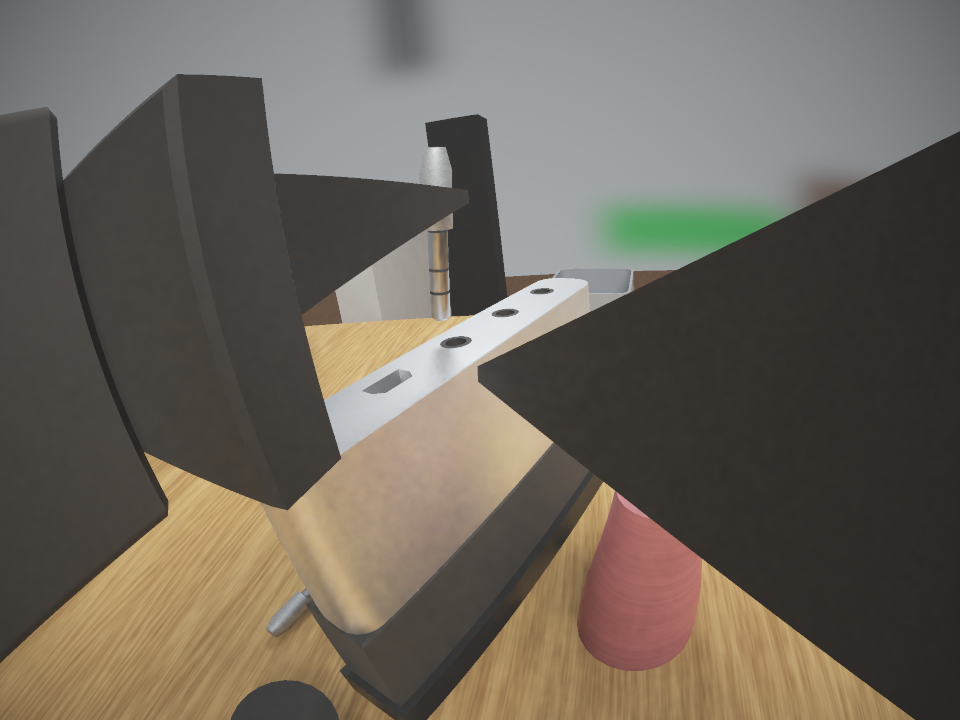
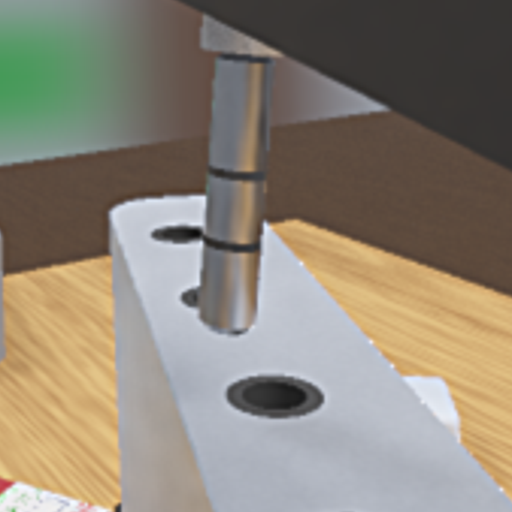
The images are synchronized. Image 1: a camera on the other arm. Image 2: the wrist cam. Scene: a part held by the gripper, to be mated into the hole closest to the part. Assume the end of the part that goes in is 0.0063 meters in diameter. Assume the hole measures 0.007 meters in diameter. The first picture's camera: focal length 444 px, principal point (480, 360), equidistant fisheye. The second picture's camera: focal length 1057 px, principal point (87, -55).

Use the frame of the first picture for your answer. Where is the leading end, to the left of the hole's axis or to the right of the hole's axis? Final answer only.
Left
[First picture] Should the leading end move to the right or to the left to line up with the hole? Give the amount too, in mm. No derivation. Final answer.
3.7 mm right
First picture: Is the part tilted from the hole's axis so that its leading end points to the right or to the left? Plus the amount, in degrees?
6 deg left
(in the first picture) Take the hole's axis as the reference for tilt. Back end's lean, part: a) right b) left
a
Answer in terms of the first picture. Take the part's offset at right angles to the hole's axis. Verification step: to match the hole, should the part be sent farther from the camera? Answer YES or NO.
NO
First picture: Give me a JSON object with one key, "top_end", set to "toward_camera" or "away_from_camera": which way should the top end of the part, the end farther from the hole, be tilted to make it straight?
{"top_end": "away_from_camera"}
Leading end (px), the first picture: (441, 318)
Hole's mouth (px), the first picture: (455, 342)
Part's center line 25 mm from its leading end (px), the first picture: (437, 243)
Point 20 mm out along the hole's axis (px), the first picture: (447, 283)
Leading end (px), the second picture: (226, 328)
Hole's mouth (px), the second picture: (274, 395)
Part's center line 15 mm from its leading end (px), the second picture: (236, 189)
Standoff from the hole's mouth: 7.7 mm
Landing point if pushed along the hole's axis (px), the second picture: (228, 398)
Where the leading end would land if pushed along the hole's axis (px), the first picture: (444, 340)
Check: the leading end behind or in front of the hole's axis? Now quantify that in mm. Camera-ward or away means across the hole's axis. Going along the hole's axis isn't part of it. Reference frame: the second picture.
0.9 mm in front
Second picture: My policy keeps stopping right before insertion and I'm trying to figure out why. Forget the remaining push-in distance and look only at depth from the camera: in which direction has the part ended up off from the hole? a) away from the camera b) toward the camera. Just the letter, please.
b
